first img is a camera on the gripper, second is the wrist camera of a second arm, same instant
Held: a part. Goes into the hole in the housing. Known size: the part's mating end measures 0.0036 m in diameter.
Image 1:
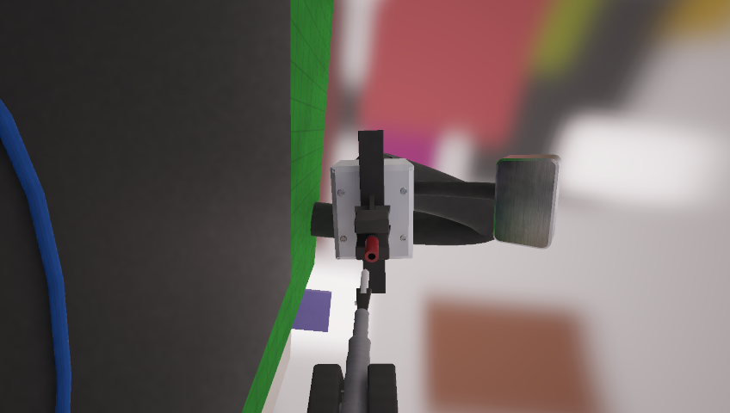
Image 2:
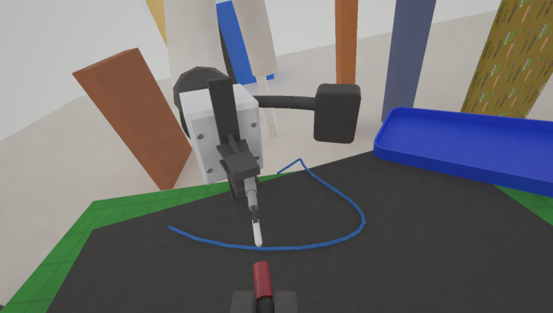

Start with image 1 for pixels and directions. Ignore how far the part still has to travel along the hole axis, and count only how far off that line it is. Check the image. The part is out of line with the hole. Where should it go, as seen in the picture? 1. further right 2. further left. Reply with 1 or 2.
1
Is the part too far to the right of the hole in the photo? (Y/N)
N
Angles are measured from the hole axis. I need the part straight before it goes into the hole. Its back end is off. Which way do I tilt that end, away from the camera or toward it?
Toward the camera.
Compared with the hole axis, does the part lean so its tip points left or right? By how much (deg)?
Right, 1°
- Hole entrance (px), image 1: [371, 256]
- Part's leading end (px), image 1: [365, 270]
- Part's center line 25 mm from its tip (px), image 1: [361, 313]
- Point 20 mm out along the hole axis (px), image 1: [371, 283]
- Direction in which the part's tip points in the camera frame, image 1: [0.05, -0.45, 0.89]
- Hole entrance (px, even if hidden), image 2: [260, 265]
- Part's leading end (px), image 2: [259, 245]
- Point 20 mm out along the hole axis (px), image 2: [257, 227]
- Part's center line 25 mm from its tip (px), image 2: [253, 208]
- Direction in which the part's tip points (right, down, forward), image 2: [0.20, 0.55, -0.81]
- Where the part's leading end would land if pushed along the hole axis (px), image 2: [261, 268]
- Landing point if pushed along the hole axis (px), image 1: [366, 256]
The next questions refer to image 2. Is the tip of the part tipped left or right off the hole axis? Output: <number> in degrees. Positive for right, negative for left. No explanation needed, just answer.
2
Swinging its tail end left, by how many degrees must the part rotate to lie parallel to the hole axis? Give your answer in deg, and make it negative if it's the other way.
-2
